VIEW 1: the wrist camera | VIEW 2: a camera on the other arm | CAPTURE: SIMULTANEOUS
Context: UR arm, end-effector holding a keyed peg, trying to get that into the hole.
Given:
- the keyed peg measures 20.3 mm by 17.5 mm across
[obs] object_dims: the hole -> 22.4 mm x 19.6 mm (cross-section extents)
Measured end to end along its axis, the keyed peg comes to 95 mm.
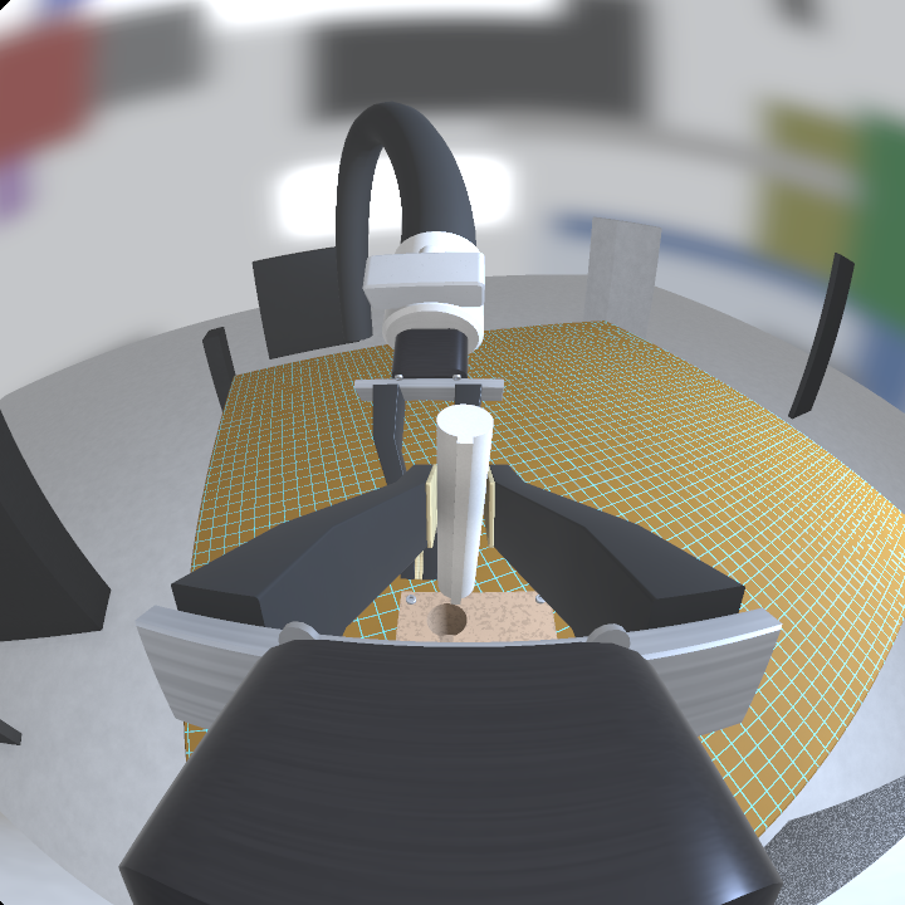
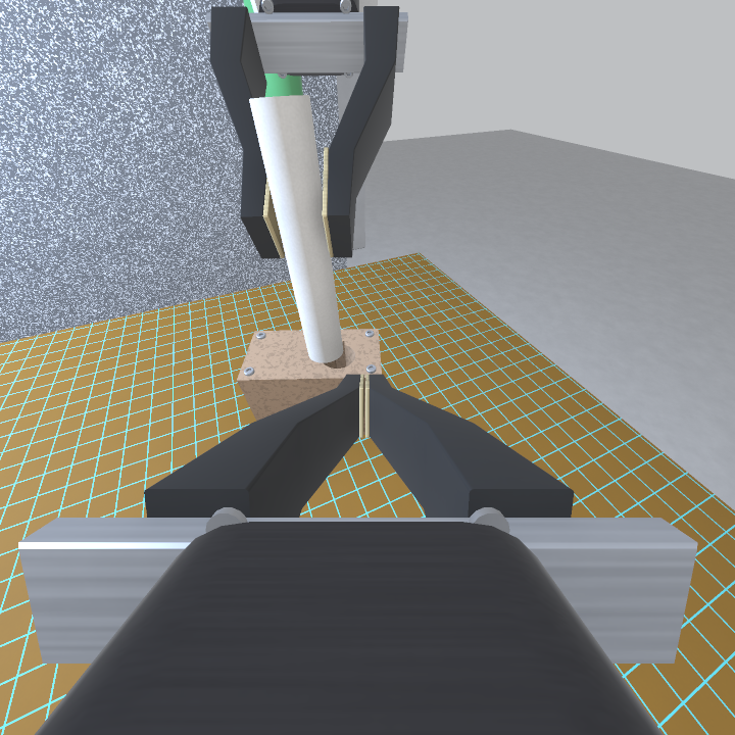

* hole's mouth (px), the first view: (446, 619)
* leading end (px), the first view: (456, 583)
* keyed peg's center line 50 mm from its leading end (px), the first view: (459, 516)
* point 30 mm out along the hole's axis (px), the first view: (444, 584)
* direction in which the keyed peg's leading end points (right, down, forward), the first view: [-0.04, 0.76, 0.65]
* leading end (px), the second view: (325, 351)
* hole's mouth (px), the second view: (338, 356)
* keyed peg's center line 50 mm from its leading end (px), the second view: (307, 252)
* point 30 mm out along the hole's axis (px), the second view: (333, 312)
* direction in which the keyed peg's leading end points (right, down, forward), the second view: [0.05, 0.75, 0.66]
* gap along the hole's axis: 14.7 mm
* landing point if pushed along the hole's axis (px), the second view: (328, 371)
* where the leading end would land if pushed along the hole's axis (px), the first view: (456, 600)

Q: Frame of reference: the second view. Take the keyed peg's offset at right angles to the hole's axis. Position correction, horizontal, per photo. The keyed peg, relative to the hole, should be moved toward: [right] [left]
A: Right

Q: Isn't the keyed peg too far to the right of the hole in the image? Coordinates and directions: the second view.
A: No

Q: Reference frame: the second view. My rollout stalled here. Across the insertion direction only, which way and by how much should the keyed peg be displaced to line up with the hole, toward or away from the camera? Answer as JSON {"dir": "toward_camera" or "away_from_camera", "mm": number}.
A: {"dir": "away_from_camera", "mm": 11.1}

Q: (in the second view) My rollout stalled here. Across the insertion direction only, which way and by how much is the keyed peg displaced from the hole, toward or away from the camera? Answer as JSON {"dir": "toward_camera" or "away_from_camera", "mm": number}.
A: {"dir": "toward_camera", "mm": 11.1}

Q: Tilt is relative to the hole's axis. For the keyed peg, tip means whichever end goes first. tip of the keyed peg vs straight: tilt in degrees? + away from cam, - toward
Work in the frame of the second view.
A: -5°

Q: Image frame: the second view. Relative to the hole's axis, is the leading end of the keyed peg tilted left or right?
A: right

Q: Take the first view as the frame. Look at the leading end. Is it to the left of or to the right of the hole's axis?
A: right

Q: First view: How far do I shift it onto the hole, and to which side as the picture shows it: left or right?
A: 5.2 mm to the left
